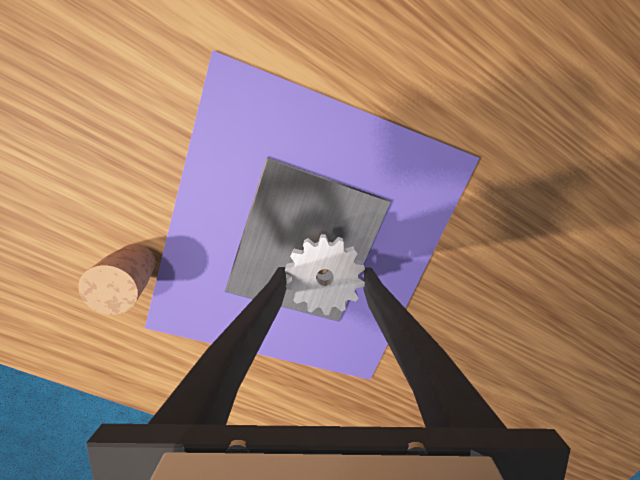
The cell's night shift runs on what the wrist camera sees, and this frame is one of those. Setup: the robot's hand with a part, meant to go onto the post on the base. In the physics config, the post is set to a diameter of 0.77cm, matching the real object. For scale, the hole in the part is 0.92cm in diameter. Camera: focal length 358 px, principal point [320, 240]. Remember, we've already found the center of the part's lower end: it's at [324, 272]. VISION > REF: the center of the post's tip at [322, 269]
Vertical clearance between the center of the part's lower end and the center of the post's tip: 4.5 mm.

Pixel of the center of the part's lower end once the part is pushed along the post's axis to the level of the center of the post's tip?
[324, 268]
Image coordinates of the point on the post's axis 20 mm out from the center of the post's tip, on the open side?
[327, 285]
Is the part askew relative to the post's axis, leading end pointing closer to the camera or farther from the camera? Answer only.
farther
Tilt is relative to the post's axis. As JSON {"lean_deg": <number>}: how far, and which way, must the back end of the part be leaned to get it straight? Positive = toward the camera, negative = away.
{"lean_deg": -8}
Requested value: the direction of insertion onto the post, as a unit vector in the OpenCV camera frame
[-0.11, -0.35, 0.93]
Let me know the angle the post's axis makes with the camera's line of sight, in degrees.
26 deg
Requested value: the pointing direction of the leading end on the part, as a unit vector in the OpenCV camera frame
[0.01, -0.24, 0.97]
